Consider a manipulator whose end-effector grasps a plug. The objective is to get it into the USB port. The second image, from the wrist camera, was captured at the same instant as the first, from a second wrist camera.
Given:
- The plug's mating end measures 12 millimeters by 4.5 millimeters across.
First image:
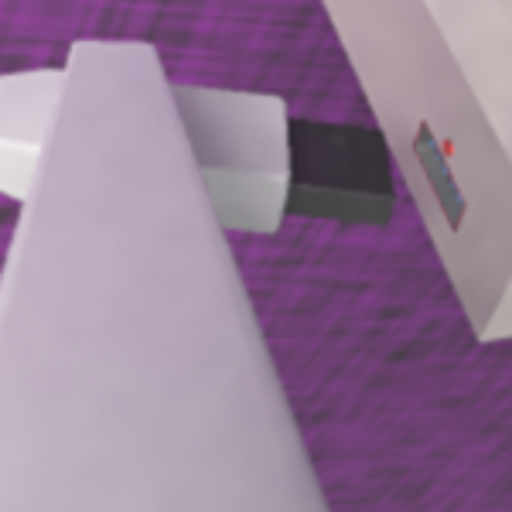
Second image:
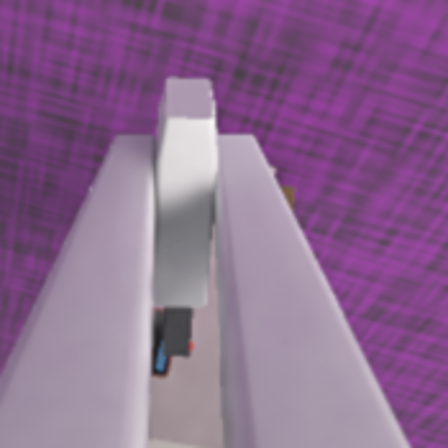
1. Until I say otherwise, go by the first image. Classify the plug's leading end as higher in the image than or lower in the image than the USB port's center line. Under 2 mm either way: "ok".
ok

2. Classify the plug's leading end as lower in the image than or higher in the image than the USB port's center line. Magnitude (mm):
1 mm higher
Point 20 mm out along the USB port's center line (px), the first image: [276, 197]

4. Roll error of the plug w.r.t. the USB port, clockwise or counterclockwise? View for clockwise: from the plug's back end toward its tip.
Counterclockwise
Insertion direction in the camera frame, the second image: [0.04, 0.71, 0.70]
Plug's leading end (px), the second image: [176, 331]
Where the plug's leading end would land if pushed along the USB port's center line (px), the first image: [452, 167]

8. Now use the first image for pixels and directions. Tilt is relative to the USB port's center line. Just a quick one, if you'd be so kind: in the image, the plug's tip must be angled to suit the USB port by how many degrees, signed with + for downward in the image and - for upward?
-15°
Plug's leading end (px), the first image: [386, 176]
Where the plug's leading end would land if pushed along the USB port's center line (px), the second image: [178, 354]
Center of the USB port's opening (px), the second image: [159, 342]
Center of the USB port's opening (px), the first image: [438, 174]
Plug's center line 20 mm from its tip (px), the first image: [211, 155]

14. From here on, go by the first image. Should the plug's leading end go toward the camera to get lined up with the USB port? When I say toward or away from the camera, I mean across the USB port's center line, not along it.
No

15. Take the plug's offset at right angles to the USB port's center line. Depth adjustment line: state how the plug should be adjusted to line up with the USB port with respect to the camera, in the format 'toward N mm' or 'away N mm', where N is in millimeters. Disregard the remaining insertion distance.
away 4 mm
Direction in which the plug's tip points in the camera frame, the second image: [-0.04, 0.88, 0.48]

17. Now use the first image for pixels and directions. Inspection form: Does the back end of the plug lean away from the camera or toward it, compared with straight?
The back end leans 9° away from the camera.

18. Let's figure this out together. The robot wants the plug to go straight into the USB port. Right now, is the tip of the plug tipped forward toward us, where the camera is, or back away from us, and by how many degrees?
Forward toward us, 9 degrees.
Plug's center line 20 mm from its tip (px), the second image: [181, 238]
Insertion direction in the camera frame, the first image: [0.98, -0.10, 0.17]
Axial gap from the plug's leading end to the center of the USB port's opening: 8 mm
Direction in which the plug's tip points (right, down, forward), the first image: [0.99, 0.12, -0.02]
